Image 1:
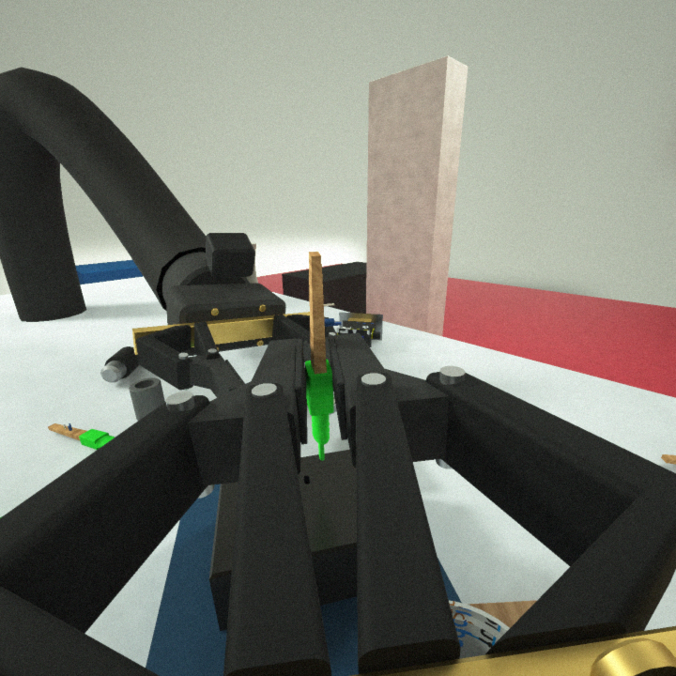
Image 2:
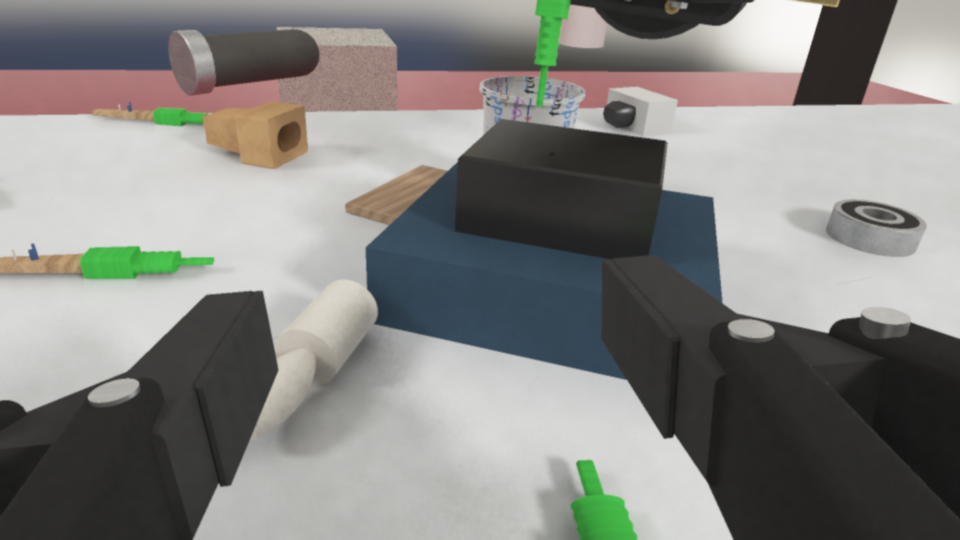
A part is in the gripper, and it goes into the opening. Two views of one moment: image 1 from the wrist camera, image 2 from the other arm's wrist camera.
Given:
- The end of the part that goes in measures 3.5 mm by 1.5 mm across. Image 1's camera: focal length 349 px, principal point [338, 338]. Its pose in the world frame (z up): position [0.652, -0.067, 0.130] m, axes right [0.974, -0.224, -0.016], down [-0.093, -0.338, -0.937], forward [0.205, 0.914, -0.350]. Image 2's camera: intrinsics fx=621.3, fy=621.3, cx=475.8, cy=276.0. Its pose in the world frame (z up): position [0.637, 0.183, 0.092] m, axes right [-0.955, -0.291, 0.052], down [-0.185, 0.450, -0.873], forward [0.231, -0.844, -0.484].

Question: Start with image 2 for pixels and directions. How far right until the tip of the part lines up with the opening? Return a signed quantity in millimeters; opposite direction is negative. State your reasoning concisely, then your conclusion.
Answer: Bottom at [539, 105], opening at [551, 153]
Gap along the axis ≈ 11.0 mm
Pushed straight in, it lands at [535, 147]
Its miss has a component of 16.5 px left
Scale that way ≈ 3.84 px/mm
Offset = 16.5 / 3.84 = 4.3 mm
Answer: +4.3
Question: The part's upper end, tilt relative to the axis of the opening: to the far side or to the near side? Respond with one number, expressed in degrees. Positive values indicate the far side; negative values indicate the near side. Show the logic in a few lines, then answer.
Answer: If it were straight, the part would be seen about 77° from end-on
It's seen about 84° from end-on
Its upper end leans 84 - 77 = 7° to the far side, so its bottom points to the near side
Answer: +7
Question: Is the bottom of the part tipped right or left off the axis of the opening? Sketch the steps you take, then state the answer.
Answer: Bottom at [539, 105]
20 mm back along its center line: [551, 21]
If it were straight, that would be at [547, 22]
The difference has a component of 3.2 px right
At about 4.14 px/mm, that's 3.2 / 4.14 = 0.8 mm
Its upper end leans asin(0.8 / 20) = 2° that way, so its bottom points left
Answer: left
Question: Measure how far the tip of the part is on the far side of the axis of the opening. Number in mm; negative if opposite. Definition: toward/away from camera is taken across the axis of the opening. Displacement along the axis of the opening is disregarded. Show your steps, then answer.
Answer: Image 2: bottom at [539, 105], opening at [551, 153]
Image 1: bottom at [321, 456], opening at [306, 479]
Let g be the gap along the axis, d the offset away from image 2's camera, and s the offset to the right in image 2
s ≈ -4.3 mm
In image 2 it looks 11.6 mm out along the axis: 0.95 g + 0.3 d = 11.6
In image 1 it looks 6.5 mm out along the axis: 0.74 g - 0.65 d - 0.18 s = 6.5
Solving: g = 11.0 mm, d = 3.7 mm
Answer: +3.7
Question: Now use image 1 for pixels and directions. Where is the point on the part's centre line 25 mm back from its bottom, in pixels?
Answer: [319, 394]
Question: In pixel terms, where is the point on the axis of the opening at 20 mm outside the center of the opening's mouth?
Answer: [303, 429]
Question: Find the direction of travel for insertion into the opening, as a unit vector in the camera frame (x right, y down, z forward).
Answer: [0.02, 0.94, 0.35]
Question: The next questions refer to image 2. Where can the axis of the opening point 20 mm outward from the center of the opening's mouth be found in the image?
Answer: [560, 73]
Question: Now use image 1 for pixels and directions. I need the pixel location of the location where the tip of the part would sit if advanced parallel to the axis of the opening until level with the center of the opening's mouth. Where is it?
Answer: [322, 483]
